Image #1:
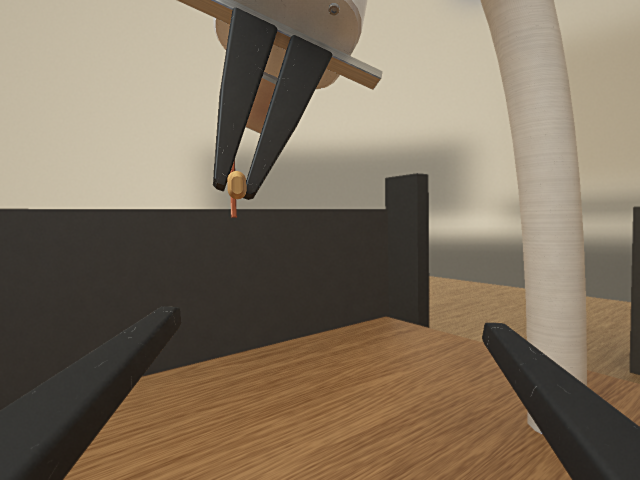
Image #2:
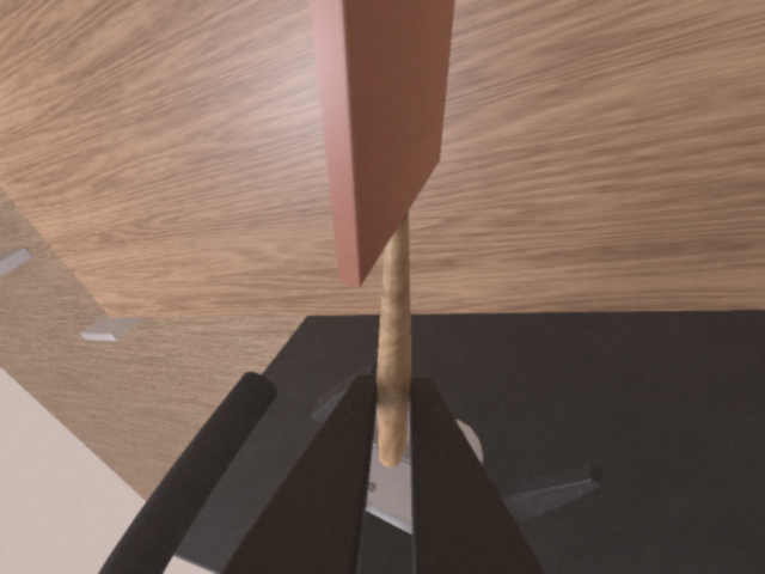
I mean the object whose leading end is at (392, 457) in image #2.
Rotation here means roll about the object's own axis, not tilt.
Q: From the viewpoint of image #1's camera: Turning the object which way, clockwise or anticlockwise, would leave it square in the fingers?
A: clockwise

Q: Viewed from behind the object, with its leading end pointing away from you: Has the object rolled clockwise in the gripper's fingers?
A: yes

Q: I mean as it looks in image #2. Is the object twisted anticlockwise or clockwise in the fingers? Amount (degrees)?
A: clockwise, 19.3°

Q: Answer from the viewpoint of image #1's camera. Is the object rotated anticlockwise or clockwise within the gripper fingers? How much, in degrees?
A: anticlockwise, 19.3°
